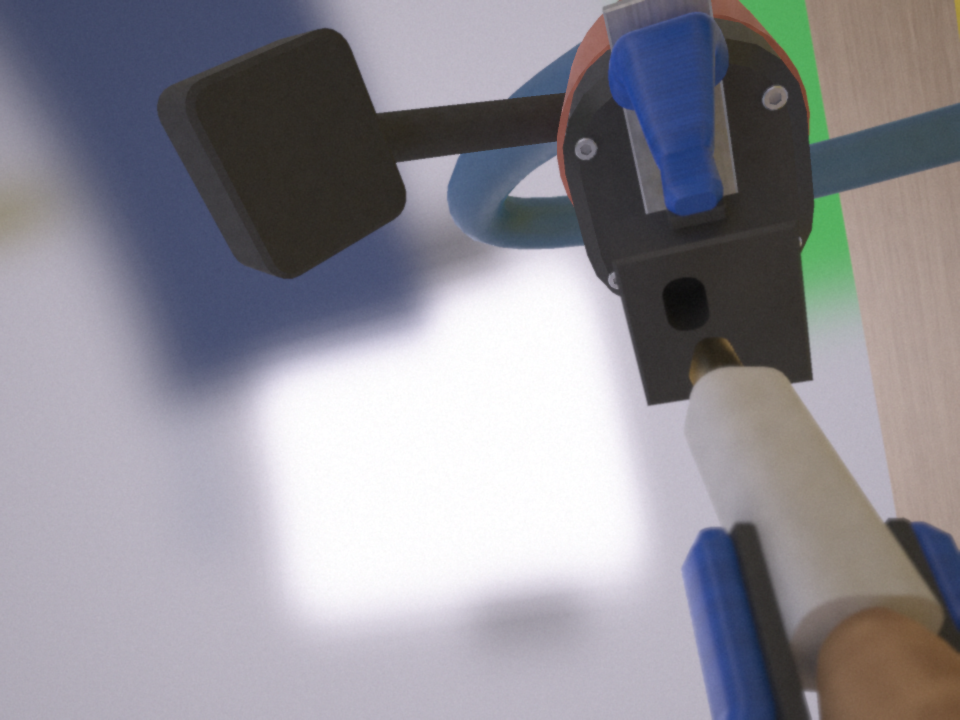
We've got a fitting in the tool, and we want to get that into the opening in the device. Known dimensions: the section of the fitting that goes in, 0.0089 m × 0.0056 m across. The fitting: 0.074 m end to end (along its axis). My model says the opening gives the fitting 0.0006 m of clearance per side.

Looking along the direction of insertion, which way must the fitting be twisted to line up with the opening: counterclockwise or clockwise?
counterclockwise
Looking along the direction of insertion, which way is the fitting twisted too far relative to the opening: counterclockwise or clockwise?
clockwise
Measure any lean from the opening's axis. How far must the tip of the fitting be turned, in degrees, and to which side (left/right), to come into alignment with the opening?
9.9 degrees, right
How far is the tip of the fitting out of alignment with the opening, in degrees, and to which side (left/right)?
9.9 degrees, left
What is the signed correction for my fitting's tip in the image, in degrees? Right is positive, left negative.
9.9°
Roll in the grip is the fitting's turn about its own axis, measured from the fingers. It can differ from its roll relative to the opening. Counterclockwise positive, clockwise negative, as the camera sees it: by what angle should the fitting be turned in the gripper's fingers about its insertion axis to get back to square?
1.9°
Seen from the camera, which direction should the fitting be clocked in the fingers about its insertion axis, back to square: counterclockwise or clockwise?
counterclockwise
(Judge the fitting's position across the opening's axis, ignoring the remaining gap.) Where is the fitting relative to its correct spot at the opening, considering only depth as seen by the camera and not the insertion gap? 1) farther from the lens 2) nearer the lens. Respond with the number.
1
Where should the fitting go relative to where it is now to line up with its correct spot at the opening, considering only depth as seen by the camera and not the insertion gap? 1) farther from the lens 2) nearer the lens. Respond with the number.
2
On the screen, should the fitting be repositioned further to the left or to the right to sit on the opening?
It should be repositioned further to the left.
